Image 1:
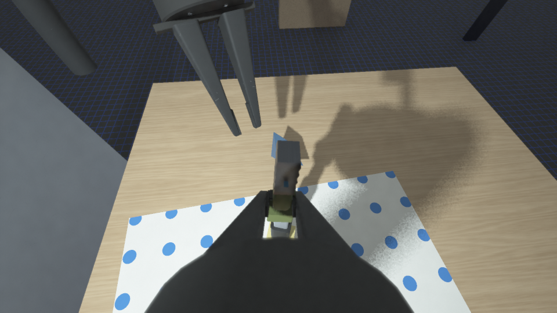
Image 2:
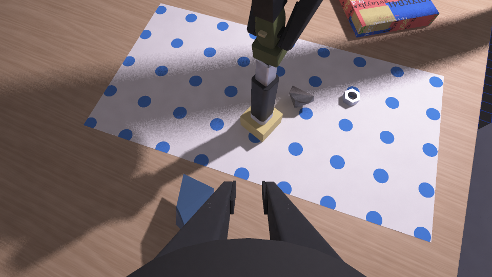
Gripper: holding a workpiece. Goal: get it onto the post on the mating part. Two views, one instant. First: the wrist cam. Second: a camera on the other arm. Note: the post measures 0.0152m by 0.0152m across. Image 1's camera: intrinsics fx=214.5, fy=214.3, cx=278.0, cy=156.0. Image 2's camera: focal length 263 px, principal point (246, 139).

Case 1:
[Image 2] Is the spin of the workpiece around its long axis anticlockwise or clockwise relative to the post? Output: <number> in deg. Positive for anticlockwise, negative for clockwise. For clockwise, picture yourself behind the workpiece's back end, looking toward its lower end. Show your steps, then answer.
Across its lower end, its midline runs from (259, 46) to (283, 57)
Matched to the post, that would run from (260, 45) to (282, 59)
So it's rolled about 11° anticlockwise
So: 11
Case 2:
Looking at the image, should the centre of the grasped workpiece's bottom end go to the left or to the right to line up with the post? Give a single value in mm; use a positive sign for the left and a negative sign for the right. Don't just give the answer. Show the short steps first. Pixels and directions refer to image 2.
Lower end at (271, 52), post at (267, 57)
Gap along the axis ≈ 8.0 mm
Pushed straight on, it lands at (270, 58)
Its miss has a component of 3.4 px to the right
Scale that way ≈ 1.16 px/mm
Offset = 3.4 / 1.16 = 2.9 mm
So: 2.9
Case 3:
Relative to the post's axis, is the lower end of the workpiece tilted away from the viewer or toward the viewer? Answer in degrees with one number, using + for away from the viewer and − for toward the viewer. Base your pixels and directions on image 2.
5
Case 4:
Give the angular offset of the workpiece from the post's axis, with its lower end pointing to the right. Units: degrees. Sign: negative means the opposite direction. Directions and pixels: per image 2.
5
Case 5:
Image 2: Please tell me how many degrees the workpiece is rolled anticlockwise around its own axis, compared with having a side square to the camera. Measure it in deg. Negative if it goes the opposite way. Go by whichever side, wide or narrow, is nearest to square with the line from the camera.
-31
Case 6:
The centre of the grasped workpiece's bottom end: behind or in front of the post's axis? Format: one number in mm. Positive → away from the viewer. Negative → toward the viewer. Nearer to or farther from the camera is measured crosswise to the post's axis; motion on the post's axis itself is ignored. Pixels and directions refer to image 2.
-0.6
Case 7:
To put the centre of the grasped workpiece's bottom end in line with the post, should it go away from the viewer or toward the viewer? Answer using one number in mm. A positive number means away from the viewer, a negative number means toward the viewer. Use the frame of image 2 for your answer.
0.6
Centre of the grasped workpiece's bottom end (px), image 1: (279, 210)
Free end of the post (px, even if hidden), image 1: (282, 212)
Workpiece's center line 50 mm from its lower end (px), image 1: (284, 181)
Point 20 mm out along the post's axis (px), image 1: (283, 205)
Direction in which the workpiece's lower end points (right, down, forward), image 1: [-0.06, 0.63, 0.77]
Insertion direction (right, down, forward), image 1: [-0.01, 0.54, 0.84]
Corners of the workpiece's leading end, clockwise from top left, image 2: (266, 36), (290, 46), (277, 68), (252, 57)
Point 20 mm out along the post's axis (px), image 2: (269, 40)
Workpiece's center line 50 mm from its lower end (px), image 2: (269, 4)
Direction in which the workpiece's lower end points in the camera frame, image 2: [0.11, 0.31, 0.95]
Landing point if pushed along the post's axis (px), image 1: (279, 212)
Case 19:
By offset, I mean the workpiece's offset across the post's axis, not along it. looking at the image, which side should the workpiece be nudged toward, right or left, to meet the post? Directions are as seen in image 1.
right
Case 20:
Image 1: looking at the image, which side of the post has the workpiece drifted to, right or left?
left
